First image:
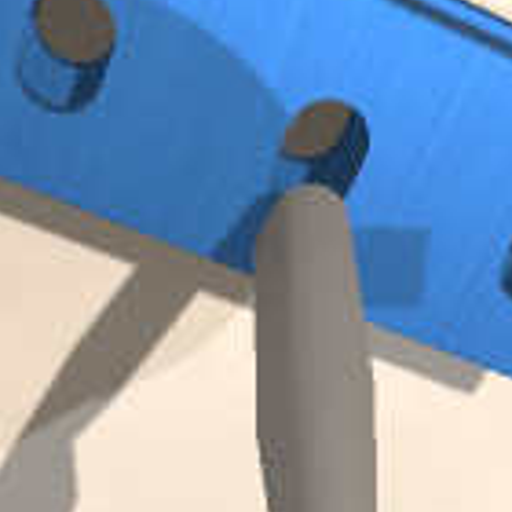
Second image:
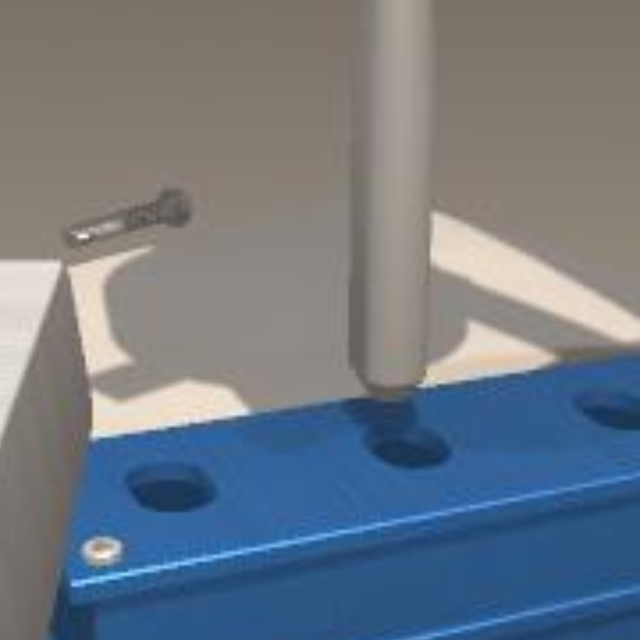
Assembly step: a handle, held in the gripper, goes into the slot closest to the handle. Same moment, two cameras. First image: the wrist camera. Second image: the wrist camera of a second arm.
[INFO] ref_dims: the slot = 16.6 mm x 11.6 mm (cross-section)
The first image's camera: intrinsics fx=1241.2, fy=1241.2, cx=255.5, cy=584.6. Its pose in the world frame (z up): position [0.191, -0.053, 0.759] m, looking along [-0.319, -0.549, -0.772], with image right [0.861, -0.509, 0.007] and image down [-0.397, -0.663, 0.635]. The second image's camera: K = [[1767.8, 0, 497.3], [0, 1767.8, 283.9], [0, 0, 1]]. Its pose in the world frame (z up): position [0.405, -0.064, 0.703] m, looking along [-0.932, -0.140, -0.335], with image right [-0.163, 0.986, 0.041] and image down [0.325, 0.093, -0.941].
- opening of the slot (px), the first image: (319, 158)
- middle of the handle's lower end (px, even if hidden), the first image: (299, 225)
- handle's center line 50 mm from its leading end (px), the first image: (315, 418)
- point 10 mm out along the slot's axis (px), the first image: (323, 187)
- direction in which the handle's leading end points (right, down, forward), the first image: [-0.01, -0.64, 0.77]
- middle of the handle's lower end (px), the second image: (386, 390)
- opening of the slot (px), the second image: (406, 445)
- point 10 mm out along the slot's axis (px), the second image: (408, 384)
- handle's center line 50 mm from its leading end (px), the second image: (393, 68)
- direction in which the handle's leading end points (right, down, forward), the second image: [-0.04, 0.94, 0.34]
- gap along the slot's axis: 6.0 mm
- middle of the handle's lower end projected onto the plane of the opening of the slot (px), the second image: (386, 426)
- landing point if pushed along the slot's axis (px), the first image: (298, 207)
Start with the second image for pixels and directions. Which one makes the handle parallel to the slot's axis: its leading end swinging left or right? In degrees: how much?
0°
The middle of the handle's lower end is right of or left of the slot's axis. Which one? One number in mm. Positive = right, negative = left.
-3.2
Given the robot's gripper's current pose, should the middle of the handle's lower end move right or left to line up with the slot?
right
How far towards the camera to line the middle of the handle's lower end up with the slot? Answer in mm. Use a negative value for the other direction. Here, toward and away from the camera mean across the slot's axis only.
6.8
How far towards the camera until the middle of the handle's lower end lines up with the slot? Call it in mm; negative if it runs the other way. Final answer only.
6.8
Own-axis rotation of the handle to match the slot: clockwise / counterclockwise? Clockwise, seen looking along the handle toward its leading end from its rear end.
counterclockwise
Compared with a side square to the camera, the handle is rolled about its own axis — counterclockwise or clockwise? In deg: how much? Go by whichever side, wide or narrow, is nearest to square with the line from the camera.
counterclockwise, 19°
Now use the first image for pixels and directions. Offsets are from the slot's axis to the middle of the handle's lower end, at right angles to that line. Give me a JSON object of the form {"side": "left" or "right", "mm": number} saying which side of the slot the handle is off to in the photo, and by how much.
{"side": "left", "mm": 3.7}
